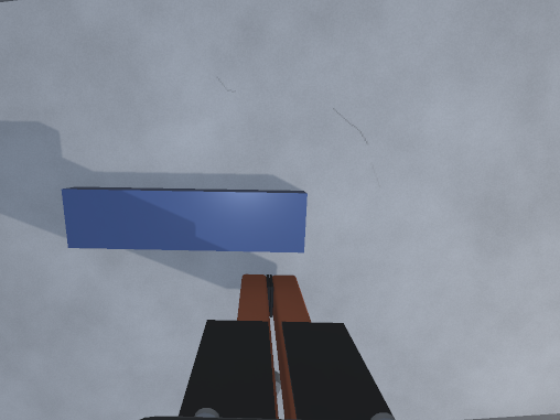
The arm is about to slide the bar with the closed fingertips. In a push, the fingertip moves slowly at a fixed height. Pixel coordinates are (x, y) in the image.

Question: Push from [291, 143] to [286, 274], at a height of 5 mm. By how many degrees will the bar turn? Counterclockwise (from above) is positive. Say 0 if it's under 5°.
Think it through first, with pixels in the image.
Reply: In the image, it goes mostly down.
The center of mass is at [187, 218].
The push's line passes right of the center of mass.
Pushing down, right of the center of mass, turns it clockwise.
Answer: -39
